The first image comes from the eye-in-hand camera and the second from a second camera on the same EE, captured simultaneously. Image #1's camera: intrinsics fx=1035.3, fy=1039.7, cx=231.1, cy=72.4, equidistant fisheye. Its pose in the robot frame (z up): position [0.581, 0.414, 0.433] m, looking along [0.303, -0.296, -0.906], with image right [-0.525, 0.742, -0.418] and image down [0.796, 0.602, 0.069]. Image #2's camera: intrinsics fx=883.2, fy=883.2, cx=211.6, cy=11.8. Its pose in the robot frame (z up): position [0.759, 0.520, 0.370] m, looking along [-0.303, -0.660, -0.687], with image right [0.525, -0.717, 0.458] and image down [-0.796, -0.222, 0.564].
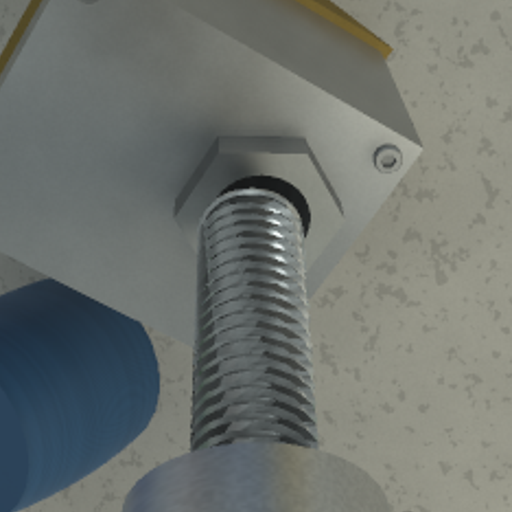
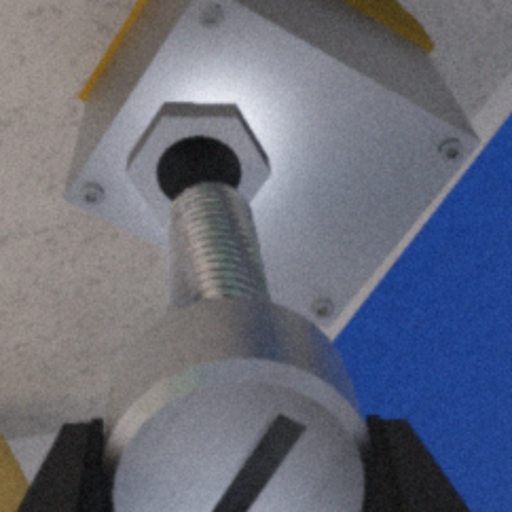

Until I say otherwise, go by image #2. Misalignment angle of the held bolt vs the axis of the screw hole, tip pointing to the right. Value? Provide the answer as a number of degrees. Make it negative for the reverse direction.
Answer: -2
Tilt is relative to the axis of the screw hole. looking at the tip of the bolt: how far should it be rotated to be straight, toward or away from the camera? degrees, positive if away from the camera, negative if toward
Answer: -10°
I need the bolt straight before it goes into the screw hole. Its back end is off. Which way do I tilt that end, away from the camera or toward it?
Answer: Away from the camera.
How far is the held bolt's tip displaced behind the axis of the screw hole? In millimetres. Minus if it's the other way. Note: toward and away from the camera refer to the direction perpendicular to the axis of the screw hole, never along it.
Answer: +5.3
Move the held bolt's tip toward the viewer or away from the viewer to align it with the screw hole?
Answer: toward
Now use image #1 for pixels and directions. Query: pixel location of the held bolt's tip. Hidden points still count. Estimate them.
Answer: (250, 226)
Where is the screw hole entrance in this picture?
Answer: (260, 220)
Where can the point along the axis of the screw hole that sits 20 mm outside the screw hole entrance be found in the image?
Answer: (265, 274)
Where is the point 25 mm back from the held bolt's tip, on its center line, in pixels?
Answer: (252, 320)
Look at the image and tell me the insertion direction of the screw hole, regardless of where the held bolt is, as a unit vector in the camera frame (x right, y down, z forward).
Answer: [-0.02, -0.37, 0.93]
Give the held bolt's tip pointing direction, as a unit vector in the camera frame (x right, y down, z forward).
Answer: [0.00, -0.52, 0.85]
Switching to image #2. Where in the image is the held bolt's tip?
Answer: (210, 220)
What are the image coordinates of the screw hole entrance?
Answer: (198, 173)
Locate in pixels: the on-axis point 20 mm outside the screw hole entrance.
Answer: (199, 223)
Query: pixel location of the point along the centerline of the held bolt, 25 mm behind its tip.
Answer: (216, 275)
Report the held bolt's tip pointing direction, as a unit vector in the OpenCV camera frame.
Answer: [-0.05, -0.21, 0.98]
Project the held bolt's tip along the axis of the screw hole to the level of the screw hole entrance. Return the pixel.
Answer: (209, 191)
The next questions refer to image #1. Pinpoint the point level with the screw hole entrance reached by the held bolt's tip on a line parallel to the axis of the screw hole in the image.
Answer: (248, 197)
